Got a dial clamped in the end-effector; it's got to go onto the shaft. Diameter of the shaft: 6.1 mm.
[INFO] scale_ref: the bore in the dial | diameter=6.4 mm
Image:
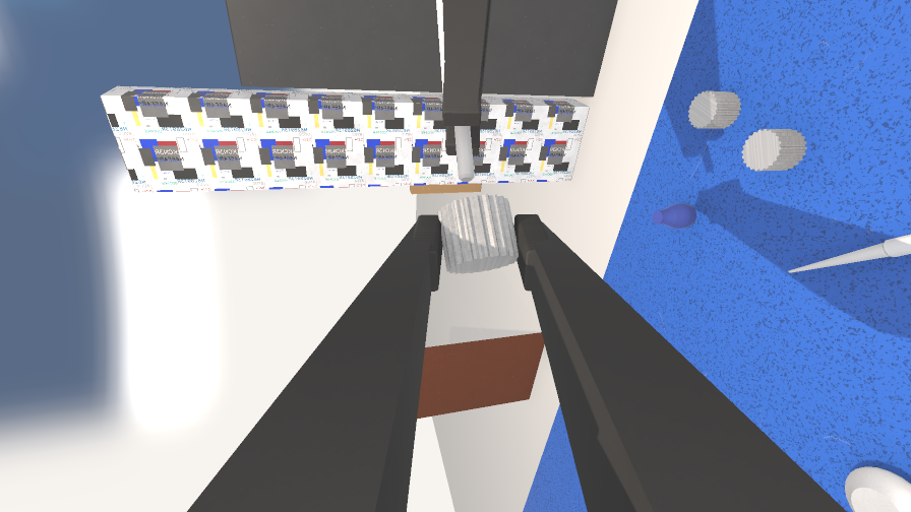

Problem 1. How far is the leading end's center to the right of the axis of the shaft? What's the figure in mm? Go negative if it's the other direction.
+1.5

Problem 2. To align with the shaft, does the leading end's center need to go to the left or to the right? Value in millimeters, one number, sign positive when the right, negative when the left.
-1.5

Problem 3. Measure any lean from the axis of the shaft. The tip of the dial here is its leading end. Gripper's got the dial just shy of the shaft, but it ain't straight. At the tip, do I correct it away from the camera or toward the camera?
Away

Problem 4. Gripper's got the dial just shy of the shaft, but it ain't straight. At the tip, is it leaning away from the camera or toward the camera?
Toward

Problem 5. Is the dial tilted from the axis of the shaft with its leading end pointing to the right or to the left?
left

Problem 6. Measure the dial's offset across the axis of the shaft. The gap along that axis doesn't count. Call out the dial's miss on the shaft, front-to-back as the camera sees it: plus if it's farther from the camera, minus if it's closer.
-2.3 mm

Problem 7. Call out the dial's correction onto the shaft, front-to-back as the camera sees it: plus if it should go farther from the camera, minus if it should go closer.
+2.3 mm

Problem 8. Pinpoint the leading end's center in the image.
(473, 208)

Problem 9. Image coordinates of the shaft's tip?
(466, 179)

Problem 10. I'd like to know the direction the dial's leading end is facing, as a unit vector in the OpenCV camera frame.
[-0.16, -0.96, 0.22]

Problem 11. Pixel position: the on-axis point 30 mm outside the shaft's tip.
(473, 256)

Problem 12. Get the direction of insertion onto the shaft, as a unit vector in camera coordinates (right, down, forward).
[-0.07, -0.96, 0.27]

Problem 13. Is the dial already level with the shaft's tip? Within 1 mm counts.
no

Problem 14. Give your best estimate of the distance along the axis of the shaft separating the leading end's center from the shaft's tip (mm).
12.7

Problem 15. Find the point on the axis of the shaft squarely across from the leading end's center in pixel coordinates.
(469, 211)

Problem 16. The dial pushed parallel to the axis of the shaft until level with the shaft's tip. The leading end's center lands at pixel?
(470, 176)

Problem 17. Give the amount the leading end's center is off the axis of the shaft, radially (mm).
2.8
